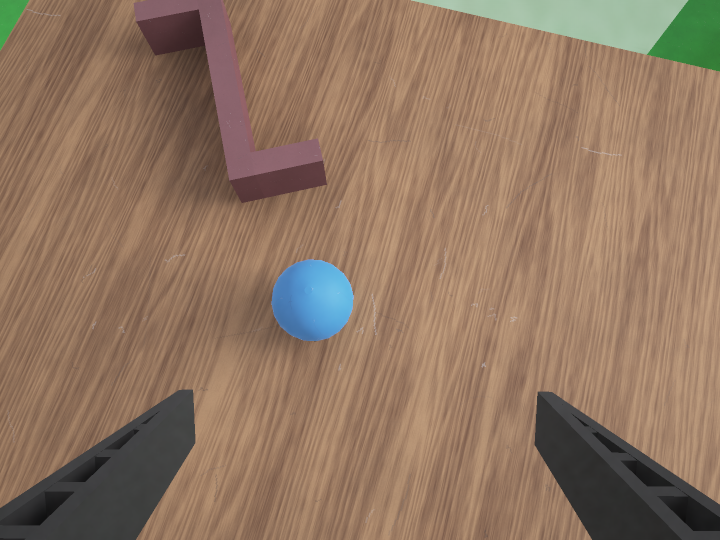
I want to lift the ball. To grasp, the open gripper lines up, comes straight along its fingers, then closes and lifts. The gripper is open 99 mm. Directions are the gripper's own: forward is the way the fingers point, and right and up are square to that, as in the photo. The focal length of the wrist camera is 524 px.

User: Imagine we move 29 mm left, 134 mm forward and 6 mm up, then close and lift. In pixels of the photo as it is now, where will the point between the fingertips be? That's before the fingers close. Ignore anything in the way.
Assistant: (311, 301)

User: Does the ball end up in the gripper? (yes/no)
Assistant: yes

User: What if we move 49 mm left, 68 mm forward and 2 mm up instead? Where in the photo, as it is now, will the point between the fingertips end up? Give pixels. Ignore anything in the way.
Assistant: (247, 343)

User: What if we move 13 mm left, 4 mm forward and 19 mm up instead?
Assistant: (319, 350)
